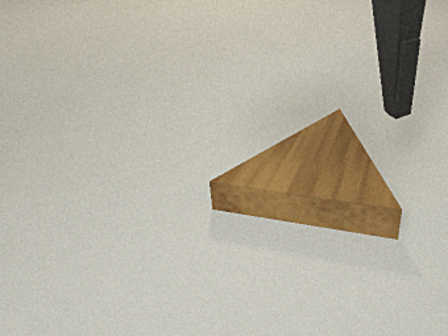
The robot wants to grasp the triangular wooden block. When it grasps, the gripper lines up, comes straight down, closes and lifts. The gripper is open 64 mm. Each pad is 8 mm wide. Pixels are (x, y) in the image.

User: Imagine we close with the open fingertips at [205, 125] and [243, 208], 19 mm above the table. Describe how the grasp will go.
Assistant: The fingers miss it, and close on air.
